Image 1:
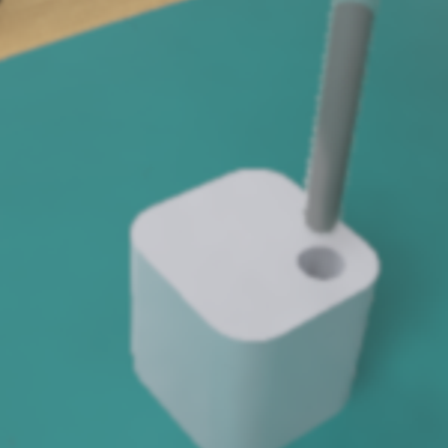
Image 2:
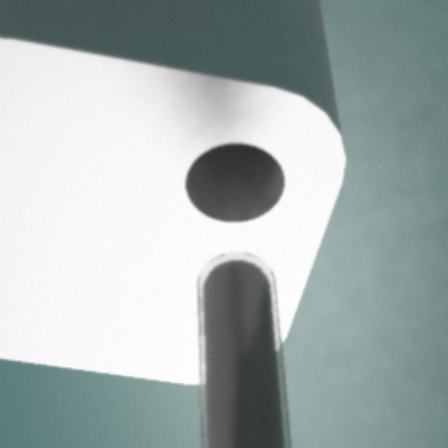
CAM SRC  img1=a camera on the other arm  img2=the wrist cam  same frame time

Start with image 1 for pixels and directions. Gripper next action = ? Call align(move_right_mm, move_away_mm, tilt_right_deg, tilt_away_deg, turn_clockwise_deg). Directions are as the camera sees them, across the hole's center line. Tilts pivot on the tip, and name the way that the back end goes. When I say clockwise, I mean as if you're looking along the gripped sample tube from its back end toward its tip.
align(1.8, 2.4, 0, 0, 0)
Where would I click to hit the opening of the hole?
[321, 262]
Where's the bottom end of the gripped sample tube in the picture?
[319, 226]
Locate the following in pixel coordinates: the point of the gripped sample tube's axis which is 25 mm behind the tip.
[333, 138]
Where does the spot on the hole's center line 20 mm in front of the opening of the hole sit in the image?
[332, 199]
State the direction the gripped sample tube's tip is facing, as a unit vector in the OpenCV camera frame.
[-0.09, 0.75, 0.65]
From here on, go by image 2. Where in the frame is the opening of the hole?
[235, 184]
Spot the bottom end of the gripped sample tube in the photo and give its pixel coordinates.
[236, 278]
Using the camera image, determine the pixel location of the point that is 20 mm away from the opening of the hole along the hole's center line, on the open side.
[242, 297]
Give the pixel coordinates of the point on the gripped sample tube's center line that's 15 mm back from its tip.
[241, 372]
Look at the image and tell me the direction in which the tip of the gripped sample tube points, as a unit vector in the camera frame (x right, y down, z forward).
[-0.05, -0.68, 0.73]
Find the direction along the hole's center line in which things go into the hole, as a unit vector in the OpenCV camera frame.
[-0.05, -0.68, 0.73]
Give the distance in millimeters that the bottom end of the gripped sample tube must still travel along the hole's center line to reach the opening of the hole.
13.5 mm
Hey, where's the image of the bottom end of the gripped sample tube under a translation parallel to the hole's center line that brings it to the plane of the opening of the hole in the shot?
[231, 203]
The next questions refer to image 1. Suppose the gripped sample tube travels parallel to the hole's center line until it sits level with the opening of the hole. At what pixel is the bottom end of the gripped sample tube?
[312, 268]
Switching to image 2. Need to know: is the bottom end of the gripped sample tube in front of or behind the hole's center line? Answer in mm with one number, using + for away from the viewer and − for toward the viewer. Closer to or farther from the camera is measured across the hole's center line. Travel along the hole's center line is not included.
3.0
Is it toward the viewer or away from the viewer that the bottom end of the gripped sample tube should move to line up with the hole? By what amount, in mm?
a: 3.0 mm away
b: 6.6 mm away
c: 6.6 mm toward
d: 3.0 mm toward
d
